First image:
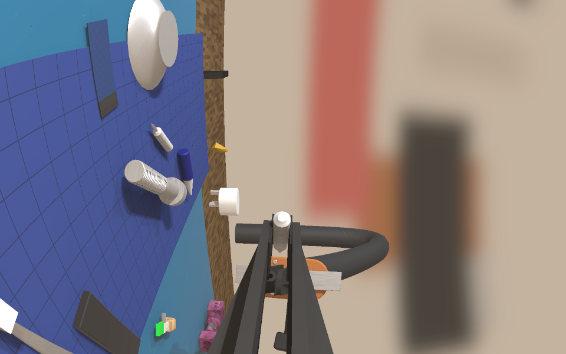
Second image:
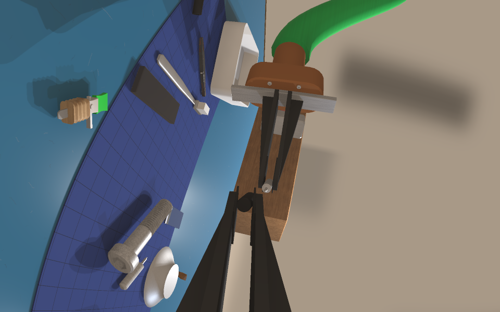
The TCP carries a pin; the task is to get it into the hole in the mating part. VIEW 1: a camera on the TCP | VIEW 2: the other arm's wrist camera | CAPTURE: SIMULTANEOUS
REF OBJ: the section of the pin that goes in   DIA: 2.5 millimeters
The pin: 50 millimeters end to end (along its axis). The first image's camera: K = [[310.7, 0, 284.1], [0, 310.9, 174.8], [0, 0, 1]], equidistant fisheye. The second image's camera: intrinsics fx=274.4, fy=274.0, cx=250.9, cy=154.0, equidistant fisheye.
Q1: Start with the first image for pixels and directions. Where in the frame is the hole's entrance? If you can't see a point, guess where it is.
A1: (270, 275)
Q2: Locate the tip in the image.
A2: (279, 252)
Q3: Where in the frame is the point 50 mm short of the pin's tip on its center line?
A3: (282, 217)
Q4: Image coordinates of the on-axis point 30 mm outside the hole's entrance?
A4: (271, 262)
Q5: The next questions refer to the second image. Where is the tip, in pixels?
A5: (265, 191)
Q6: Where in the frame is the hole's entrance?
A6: (250, 198)
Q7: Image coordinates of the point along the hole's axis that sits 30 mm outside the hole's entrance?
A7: (256, 192)
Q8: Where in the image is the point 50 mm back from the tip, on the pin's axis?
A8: (269, 182)
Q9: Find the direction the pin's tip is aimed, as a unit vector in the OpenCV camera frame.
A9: [-0.14, 0.04, -0.99]
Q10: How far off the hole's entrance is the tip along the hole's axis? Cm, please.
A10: Can't tell exactly at this size: roughly 3.30 to 5.80 cm. A closer look would settle it.
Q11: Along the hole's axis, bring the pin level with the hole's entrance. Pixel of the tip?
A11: (257, 200)
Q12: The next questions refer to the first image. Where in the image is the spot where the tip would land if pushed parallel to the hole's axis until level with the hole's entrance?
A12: (277, 275)
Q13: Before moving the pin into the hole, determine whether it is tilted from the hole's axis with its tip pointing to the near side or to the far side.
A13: far side
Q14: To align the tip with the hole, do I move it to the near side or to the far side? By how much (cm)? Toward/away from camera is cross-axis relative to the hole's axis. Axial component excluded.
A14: near side, 0.07 cm
